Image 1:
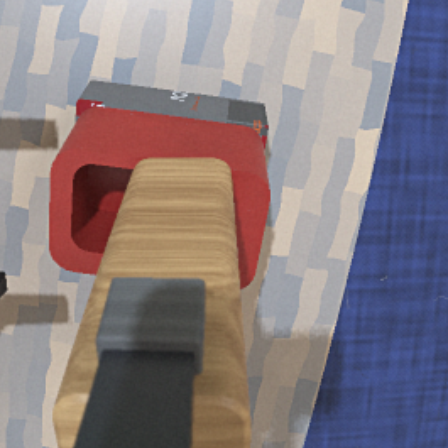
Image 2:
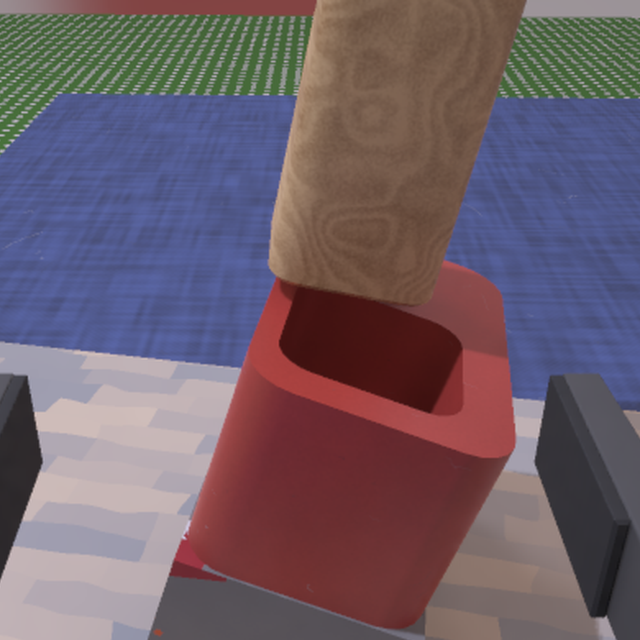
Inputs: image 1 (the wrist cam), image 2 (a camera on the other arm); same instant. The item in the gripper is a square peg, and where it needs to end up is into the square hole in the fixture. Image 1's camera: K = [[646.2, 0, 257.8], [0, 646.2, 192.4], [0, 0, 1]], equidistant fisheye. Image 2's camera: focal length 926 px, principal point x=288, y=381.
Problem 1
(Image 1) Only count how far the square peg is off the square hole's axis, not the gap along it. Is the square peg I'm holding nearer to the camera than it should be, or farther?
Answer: It's nearer than it should be.
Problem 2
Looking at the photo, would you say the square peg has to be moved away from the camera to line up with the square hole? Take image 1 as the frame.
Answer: Yes
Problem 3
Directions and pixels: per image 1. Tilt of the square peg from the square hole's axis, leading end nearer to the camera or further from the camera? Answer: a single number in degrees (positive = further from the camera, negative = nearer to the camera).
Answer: 5.7
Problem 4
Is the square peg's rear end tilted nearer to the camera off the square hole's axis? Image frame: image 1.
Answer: yes
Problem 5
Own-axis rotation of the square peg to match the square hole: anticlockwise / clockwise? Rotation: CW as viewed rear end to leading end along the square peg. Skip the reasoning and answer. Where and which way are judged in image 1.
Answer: clockwise
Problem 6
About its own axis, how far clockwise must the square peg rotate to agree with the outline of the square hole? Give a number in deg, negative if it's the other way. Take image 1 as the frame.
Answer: 8.0
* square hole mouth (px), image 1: x=120, y=213
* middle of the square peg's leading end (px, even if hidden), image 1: x=182, y=203
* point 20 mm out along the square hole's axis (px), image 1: x=113, y=240
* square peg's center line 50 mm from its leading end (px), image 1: x=175, y=266
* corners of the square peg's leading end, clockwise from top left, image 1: x=135, y=160, x=228, y=160, x=227, y=244, x=139, y=244
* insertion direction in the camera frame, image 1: [-0.05, -0.45, 0.89]
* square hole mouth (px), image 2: x=375, y=344
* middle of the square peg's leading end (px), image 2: x=347, y=261
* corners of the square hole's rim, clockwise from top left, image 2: x=301, y=275, x=462, y=331, x=463, y=425, x=272, y=359
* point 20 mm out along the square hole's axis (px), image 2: x=410, y=260
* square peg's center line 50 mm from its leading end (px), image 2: x=406, y=34
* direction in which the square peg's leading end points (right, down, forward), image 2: [-0.20, 0.82, 0.54]
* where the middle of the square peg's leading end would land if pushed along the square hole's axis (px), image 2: x=340, y=280
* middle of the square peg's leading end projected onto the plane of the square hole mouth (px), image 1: x=183, y=197
